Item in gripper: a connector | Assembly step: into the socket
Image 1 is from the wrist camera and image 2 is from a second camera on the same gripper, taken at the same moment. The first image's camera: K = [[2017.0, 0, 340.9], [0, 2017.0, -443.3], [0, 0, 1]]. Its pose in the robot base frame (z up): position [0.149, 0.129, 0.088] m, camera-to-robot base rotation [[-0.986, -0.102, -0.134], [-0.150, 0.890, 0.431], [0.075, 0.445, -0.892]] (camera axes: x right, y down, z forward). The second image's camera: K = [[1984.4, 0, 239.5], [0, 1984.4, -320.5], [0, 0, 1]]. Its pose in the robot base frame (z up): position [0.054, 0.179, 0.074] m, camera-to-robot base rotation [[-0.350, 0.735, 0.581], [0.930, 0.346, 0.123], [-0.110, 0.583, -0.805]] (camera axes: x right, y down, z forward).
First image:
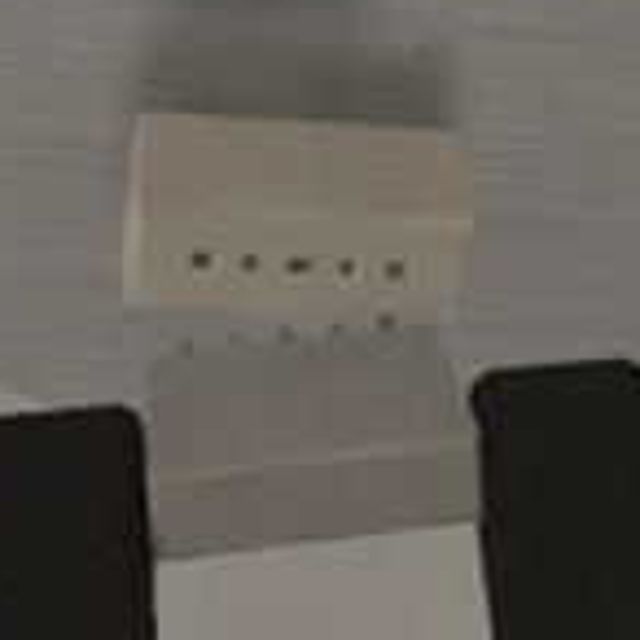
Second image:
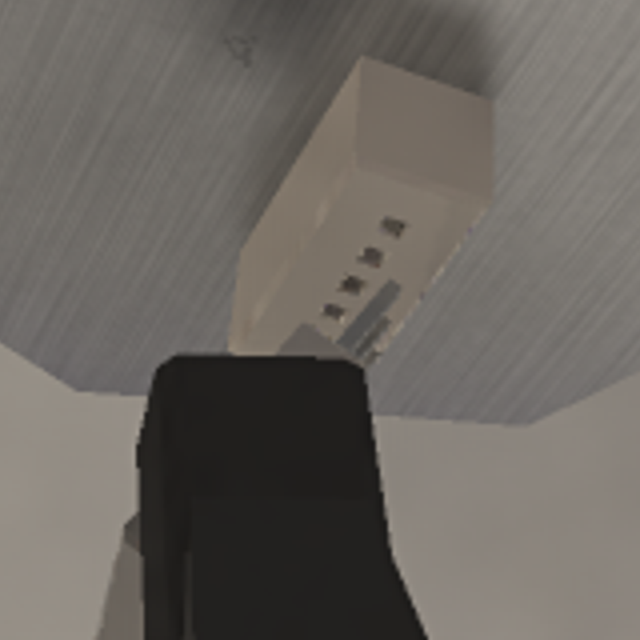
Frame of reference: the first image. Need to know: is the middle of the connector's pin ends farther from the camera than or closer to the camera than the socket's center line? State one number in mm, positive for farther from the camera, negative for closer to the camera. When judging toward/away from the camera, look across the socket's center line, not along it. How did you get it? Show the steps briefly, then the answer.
The first image: tip at (286, 334), socket at (299, 267)
The second image: tip at (371, 353), socket at (353, 285)
Let g be the gap along the axis, d the offset away from the first image's camera, and s the offset to the right in the first image
s ≈ -0.9 mm
In the first image it looks 3.1 mm out along the axis: 0.72 g + 0.69 d = 3.1
In the second image it looks 1.1 mm across the axis (right is positive): 0.99 d + 0.15 s = 1.1
Solving: g = 3.1 mm, d = 1.2 mm
Answer: 1.2
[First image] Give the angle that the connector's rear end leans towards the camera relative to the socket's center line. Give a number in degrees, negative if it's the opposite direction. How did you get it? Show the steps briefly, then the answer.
If it were straight, the connector would be seen about 48° from end-on
It's seen about 19° from end-on
Its rear end leans 48 - 19 = 29° closer to the camera, so its tip points farther from the camera
Answer: 29
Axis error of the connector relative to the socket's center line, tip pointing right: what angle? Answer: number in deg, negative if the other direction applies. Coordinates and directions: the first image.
-3
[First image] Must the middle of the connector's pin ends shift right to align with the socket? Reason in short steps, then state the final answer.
Tip at (286, 334), socket at (299, 267)
Gap along the axis ≈ 3.1 mm
Pushed straight in, it lands at (283, 287)
Its miss has a component of 17.5 px left
Scale that way ≈ 19.34 px/mm
Offset = 17.5 / 19.34 = 0.9 mm
Answer: yes
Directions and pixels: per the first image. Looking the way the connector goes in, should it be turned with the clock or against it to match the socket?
With it
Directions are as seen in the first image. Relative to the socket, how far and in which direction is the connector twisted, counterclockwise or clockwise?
It's twisted 11° counterclockwise.
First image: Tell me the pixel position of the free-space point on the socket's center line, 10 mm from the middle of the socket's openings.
(311, 428)
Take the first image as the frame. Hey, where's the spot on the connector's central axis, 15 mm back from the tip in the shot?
(309, 451)
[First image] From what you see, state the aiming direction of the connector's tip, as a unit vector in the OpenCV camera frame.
[-0.09, 0.05, 0.99]
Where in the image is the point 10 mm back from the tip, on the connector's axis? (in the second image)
(259, 490)
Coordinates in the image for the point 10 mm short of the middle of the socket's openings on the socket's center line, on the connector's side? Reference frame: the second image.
(339, 464)
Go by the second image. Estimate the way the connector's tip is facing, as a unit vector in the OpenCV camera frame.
[0.56, -0.38, 0.74]
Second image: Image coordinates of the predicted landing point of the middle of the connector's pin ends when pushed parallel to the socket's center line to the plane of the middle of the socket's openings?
(375, 301)
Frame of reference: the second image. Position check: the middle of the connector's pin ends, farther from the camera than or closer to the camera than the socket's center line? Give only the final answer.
farther
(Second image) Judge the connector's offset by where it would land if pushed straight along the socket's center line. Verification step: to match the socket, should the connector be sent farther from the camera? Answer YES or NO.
NO
